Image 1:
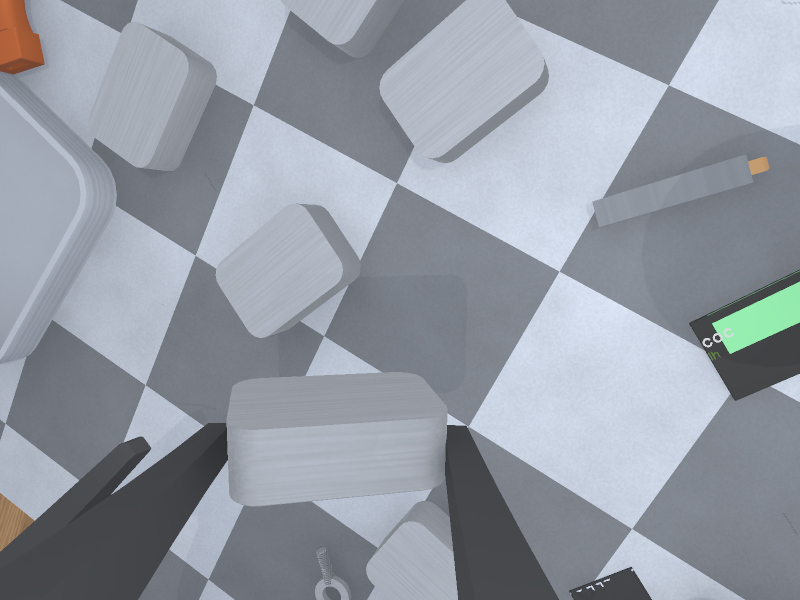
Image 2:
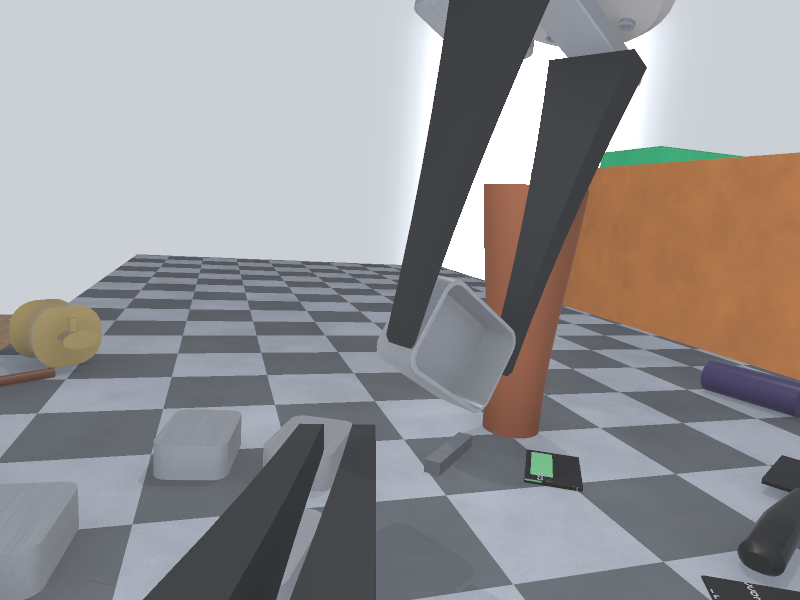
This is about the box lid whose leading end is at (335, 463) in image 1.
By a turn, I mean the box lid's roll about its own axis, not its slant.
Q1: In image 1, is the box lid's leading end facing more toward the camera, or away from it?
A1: Away
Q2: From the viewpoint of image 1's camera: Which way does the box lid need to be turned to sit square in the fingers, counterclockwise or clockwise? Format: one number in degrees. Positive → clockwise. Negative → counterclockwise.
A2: 14
